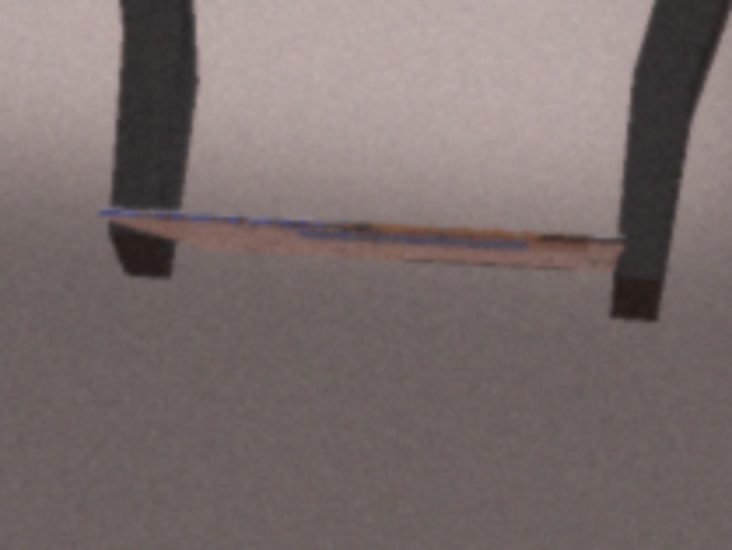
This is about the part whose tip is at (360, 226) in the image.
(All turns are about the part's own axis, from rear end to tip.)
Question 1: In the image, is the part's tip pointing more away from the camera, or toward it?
Toward

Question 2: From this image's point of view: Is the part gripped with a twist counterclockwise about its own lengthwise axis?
Yes
